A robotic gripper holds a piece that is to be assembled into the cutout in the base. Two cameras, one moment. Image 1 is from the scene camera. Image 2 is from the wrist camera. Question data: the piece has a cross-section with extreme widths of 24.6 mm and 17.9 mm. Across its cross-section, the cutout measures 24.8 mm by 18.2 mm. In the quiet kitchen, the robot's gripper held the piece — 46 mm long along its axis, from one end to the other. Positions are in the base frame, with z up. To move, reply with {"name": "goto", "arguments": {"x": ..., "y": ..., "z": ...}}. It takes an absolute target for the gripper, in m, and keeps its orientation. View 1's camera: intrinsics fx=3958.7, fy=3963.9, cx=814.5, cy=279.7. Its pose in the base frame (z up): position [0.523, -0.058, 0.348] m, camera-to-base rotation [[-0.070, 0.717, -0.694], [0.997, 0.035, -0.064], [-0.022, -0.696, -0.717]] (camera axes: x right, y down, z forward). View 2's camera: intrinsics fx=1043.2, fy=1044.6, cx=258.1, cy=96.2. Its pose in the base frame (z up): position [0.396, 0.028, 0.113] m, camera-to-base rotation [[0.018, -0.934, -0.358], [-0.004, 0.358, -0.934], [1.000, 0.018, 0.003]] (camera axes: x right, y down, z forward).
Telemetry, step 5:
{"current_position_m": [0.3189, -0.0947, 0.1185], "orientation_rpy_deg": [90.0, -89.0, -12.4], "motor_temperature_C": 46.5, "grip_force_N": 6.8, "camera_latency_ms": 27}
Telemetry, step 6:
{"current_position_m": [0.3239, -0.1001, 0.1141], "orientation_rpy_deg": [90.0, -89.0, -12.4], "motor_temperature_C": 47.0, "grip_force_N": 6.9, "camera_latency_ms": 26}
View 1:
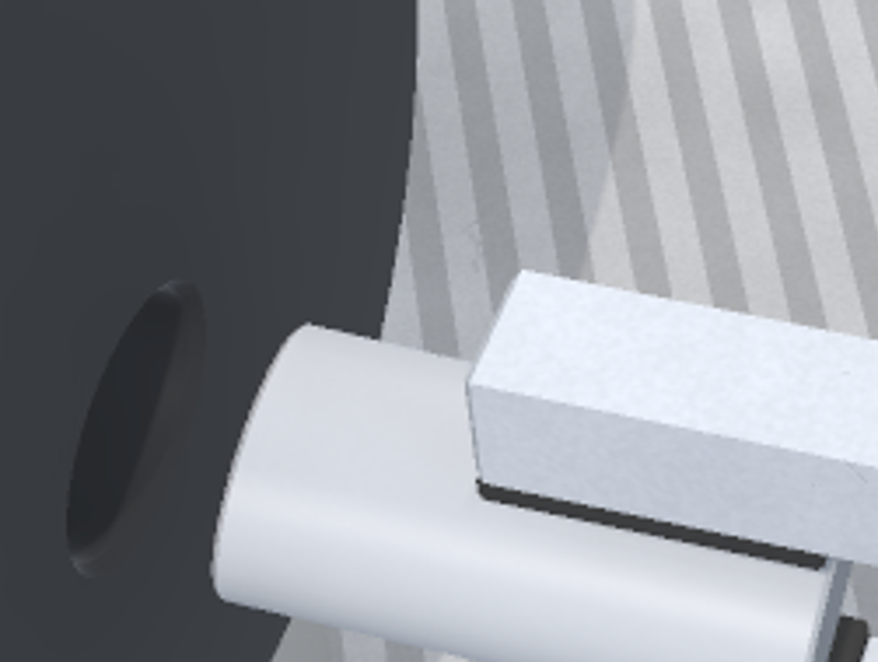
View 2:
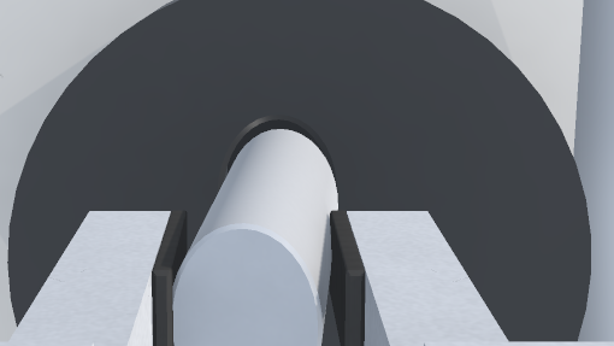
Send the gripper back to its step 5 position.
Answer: {"name": "goto", "arguments": {"x": 0.3189, "y": -0.0947, "z": 0.1185}}
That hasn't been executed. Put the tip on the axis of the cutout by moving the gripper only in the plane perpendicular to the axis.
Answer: {"name": "goto", "arguments": {"x": 0.3229, "y": -0.0999, "z": 0.1137}}
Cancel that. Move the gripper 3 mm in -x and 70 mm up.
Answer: {"name": "goto", "arguments": {"x": 0.3209, "y": -0.1001, "z": 0.1841}}
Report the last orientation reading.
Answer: [90.0, -89.0, -12.4]
